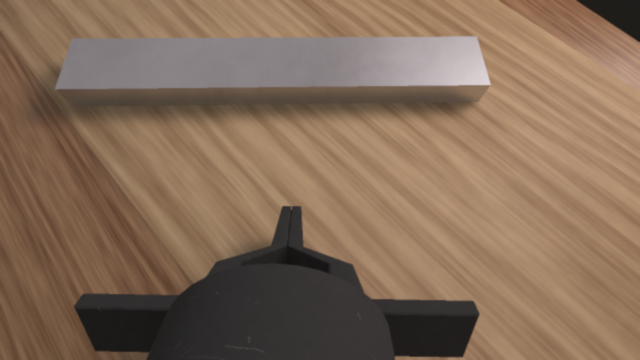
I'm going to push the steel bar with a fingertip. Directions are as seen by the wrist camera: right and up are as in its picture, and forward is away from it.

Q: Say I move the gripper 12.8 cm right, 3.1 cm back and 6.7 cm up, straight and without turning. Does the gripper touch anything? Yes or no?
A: No

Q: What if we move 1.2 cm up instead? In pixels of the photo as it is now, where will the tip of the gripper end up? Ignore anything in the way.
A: (292, 195)

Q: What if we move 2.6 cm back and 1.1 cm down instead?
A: (286, 257)
